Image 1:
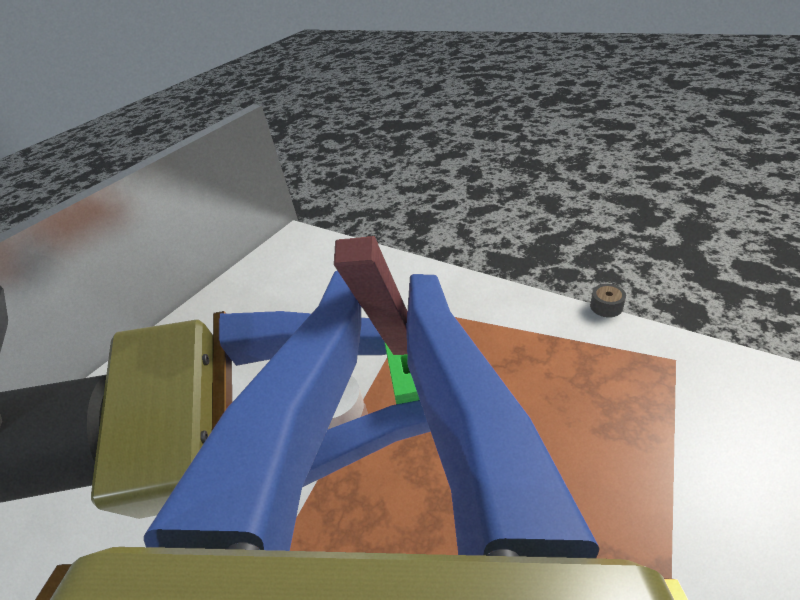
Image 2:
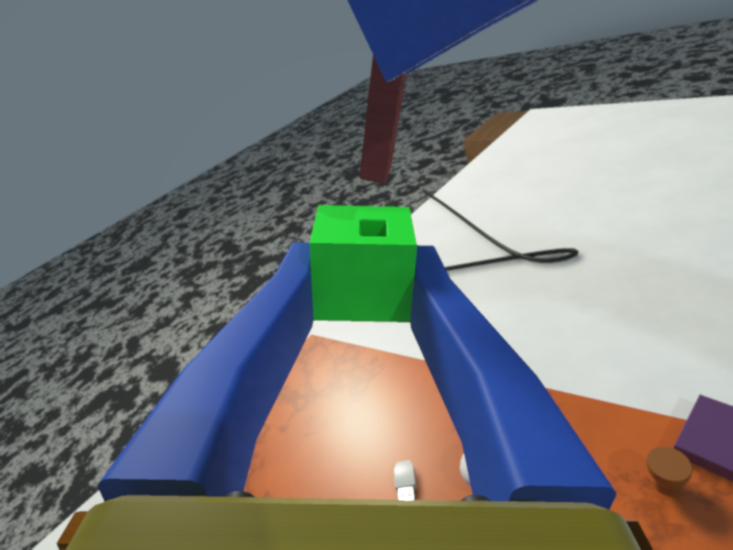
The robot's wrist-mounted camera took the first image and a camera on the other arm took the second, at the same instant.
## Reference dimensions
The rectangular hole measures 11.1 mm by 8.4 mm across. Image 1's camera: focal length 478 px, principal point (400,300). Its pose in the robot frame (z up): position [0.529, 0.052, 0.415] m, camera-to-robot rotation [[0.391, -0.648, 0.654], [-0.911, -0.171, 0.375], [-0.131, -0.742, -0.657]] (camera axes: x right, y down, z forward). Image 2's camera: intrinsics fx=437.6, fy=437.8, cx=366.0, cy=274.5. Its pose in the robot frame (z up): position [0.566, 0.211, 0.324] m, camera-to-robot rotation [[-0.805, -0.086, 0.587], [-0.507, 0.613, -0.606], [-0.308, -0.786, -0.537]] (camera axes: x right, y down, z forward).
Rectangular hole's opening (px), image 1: (414,362)
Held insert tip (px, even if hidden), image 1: (406,345)
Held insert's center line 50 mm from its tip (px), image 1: (378,295)
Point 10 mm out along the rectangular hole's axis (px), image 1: (414,353)
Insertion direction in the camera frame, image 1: [0.05, 0.50, 0.87]
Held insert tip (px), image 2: (375,174)
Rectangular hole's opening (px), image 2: (373,227)
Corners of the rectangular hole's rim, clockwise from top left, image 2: (360,219), (386,220), (387,236), (359,235)
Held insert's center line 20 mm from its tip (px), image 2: (384,104)
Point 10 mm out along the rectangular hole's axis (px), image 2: (374,197)
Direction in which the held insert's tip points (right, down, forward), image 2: [-0.11, 0.75, 0.66]
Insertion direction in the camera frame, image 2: [-0.02, 0.84, 0.54]
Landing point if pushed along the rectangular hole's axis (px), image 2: (373,232)
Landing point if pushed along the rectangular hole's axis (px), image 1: (407,363)
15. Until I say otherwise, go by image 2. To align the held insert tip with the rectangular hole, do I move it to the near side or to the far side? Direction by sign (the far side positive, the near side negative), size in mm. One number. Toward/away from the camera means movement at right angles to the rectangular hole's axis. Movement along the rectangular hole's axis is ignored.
3.1
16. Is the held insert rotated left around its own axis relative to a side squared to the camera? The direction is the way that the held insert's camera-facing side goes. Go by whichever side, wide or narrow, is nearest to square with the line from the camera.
Yes
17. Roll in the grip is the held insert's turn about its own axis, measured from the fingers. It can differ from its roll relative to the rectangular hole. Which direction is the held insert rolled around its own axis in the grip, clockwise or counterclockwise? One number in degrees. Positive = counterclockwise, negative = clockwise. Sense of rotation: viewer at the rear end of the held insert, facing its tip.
1.3
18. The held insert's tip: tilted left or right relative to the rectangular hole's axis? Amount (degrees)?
Left, 5.3 degrees
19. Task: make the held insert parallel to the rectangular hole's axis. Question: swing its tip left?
No
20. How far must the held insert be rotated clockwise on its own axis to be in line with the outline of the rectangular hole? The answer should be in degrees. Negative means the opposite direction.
-11.6
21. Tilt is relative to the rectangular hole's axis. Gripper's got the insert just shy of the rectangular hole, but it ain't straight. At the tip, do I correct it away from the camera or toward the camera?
Toward
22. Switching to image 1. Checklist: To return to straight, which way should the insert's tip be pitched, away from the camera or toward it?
The tip should be pitched 6.2° toward the camera.
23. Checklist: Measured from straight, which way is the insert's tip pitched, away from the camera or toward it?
The tip is pitched 6.2° away from the camera.
